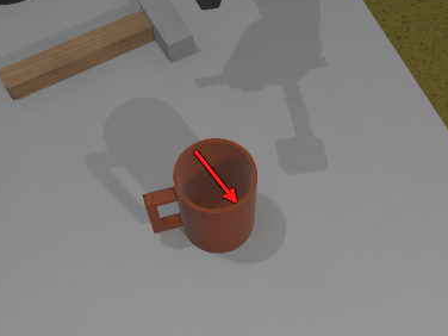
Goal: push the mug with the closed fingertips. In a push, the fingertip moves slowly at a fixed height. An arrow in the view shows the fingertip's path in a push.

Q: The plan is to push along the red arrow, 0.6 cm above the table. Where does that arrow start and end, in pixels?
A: From (196, 152) to (234, 200)

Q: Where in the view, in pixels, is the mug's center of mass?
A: (210, 203)

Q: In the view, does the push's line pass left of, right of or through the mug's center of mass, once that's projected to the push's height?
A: Right of it

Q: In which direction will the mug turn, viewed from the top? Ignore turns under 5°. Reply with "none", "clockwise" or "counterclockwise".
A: clockwise
